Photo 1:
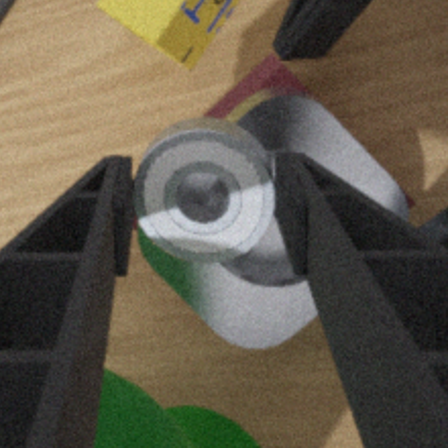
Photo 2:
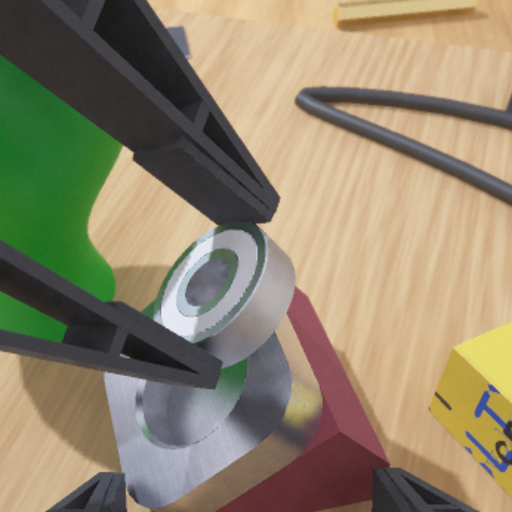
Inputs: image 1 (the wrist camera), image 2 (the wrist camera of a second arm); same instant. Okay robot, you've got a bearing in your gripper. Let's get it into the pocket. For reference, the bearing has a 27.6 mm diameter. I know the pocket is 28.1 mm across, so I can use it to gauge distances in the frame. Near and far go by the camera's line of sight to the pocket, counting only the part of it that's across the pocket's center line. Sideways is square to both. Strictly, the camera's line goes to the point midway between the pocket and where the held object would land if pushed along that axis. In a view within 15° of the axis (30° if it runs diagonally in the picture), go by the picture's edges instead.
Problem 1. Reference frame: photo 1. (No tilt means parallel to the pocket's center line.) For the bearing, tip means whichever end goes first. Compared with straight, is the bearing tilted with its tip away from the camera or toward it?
It's tilted with its tip toward the camera.

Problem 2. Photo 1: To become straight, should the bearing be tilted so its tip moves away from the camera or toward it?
It should be tilted so its tip moves away from the camera.

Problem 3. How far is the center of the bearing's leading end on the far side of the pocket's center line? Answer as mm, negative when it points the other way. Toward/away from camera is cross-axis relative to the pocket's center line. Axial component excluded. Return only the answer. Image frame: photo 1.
-13

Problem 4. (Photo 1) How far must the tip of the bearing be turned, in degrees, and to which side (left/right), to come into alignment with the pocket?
5 degrees, left

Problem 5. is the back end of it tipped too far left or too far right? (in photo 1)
left

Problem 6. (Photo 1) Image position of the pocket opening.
(274, 219)

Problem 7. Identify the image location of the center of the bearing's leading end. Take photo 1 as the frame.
(205, 182)

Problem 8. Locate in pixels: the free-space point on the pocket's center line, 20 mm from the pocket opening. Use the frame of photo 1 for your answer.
(288, 259)

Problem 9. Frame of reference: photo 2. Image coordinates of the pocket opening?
(188, 378)

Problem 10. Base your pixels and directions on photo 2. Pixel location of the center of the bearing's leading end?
(235, 306)

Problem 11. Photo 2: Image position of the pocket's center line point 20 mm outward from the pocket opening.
(118, 337)

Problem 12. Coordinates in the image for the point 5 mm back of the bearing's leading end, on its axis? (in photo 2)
(219, 292)

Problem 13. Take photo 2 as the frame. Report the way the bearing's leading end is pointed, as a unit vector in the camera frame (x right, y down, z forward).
[0.67, 0.44, 0.60]

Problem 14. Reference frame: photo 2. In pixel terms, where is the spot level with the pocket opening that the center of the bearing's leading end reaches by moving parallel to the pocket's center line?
(246, 315)

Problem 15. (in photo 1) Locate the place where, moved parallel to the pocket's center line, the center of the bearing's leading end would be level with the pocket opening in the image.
(204, 176)
